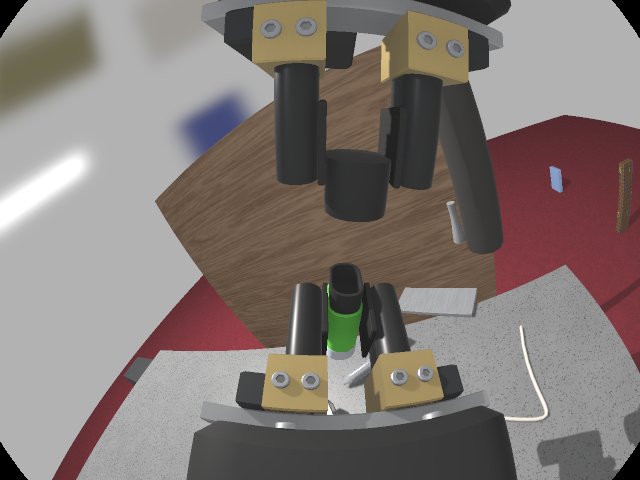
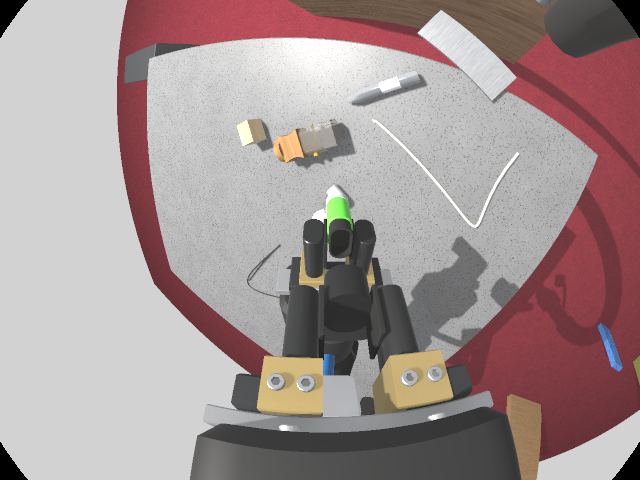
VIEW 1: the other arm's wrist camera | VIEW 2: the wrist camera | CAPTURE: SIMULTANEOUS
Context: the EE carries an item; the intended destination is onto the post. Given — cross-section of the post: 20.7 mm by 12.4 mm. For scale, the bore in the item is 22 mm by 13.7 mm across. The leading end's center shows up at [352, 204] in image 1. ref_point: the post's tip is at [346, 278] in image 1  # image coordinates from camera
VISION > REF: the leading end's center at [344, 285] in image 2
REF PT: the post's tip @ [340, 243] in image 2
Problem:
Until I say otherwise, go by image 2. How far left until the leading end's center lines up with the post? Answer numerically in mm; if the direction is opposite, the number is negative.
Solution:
0

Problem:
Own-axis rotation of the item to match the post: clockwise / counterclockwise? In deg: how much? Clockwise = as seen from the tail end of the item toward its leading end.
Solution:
0 deg

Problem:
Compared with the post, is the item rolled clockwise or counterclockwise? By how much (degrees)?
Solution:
0 deg

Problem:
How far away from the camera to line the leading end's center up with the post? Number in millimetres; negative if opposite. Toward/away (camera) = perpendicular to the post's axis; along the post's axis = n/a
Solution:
-1
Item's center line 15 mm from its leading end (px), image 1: [355, 158]
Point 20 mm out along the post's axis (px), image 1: [350, 231]
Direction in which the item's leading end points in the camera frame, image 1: [-0.02, 0.87, 0.49]
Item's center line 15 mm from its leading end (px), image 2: [346, 313]
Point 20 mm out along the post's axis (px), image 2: [343, 269]
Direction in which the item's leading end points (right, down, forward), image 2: [0.01, -0.60, 0.80]
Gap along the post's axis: 30 mm
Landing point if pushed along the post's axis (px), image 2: [340, 244]
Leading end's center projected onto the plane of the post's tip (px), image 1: [346, 278]

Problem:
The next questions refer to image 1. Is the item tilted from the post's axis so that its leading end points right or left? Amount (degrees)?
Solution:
0 deg

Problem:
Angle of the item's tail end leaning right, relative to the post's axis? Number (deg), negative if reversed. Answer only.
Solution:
0

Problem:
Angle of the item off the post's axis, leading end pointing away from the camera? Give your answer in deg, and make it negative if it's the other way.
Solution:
0
